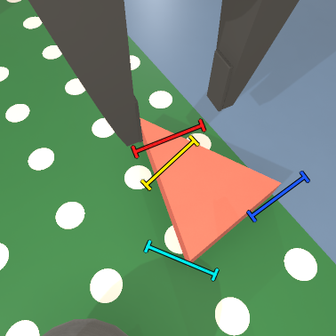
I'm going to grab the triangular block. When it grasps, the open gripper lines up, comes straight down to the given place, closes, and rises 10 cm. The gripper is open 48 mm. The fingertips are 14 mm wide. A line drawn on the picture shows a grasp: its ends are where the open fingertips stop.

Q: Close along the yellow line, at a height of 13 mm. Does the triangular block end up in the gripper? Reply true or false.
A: true
